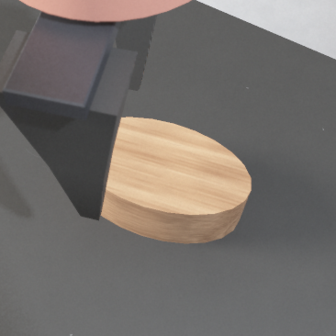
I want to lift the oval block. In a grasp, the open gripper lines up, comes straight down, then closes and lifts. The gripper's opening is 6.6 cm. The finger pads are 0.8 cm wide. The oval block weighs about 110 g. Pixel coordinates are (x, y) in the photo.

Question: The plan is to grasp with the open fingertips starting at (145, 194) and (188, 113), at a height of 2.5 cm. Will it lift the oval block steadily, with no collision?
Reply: No
